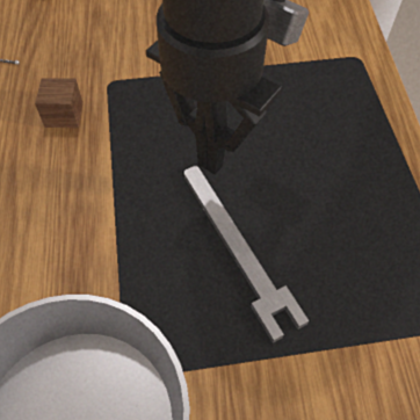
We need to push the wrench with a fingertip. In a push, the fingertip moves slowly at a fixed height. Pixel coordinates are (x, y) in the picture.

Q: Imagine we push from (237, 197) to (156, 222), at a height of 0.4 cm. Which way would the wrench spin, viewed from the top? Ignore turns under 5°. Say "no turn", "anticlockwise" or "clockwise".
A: anticlockwise
